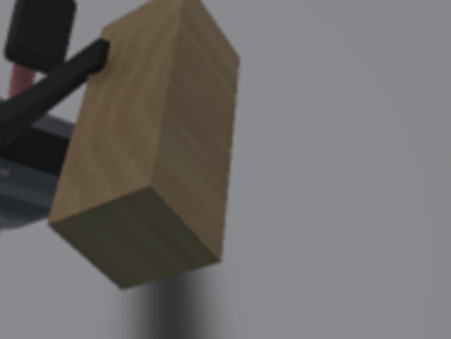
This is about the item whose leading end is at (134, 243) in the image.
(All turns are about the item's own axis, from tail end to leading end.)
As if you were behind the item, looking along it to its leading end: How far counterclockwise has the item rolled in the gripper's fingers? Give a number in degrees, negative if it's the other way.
25
